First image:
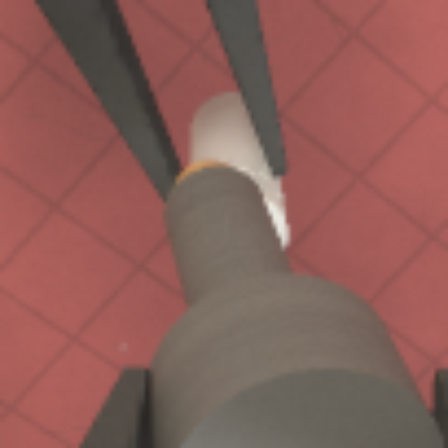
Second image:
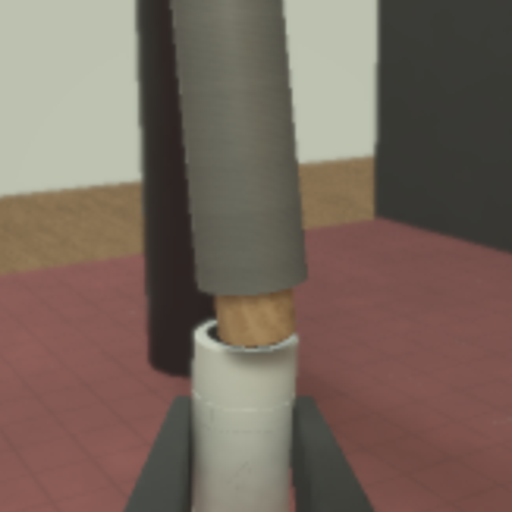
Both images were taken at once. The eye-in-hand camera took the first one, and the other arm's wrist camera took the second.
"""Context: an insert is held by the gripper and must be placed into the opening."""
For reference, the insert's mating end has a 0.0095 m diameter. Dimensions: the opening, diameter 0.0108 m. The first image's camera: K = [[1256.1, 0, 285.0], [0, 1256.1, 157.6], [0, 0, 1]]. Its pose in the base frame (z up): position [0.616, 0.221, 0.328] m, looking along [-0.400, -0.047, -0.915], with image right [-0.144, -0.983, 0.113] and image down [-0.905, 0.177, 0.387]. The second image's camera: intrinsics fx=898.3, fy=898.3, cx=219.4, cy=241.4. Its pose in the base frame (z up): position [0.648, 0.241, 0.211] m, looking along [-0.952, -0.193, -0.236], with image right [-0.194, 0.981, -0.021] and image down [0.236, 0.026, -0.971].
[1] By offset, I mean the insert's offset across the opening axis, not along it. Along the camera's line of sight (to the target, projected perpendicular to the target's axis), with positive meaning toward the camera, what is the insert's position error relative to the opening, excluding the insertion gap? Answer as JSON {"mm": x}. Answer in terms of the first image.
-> {"mm": 9}
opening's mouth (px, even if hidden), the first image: (238, 237)
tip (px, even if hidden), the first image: (207, 190)
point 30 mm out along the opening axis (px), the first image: (245, 352)
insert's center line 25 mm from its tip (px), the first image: (237, 279)
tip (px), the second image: (257, 334)
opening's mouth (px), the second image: (246, 333)
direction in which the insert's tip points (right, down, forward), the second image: [0.09, 0.98, 0.20]
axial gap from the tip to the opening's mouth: 3 mm
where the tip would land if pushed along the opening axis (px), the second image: (256, 361)
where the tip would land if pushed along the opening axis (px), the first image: (207, 180)
